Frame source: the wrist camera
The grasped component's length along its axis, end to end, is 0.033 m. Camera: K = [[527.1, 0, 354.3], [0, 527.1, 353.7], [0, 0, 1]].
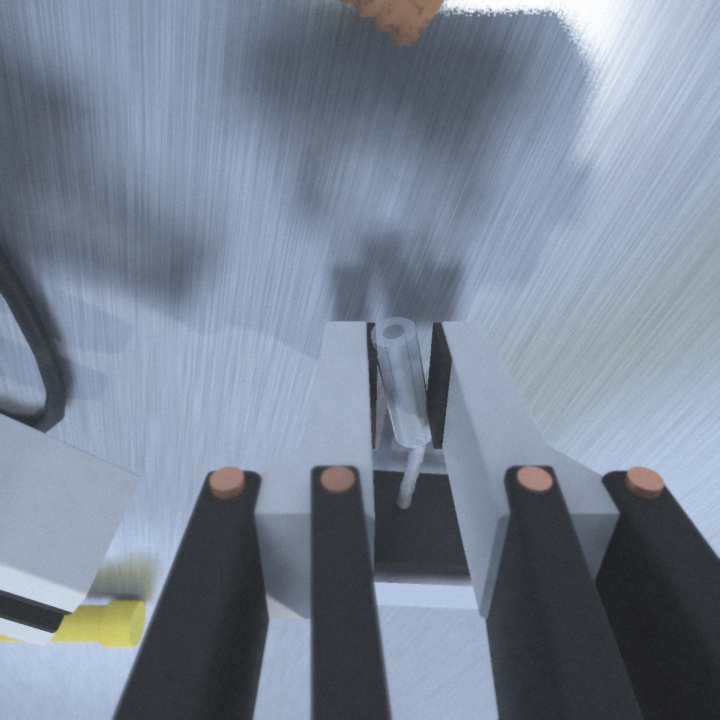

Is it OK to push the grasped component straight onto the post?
No. Swing the grasped component's back end 16 deg to the right and 6 deg away from the viewer, pivoting on its leading end. Shift the grasped component 1.9 mm to the right and 3.1 mm away from the viewer. Then slide it straight on.
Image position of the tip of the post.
(419, 442)
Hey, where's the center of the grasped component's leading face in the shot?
(414, 433)
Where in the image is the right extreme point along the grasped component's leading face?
(433, 435)
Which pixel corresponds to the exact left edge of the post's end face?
(413, 440)
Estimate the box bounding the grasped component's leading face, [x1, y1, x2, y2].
[395, 418, 433, 449]
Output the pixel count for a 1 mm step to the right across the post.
4.0
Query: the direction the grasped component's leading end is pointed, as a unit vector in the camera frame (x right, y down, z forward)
[0.20, 0.73, 0.65]
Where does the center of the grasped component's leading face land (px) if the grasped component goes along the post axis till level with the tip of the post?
(410, 449)
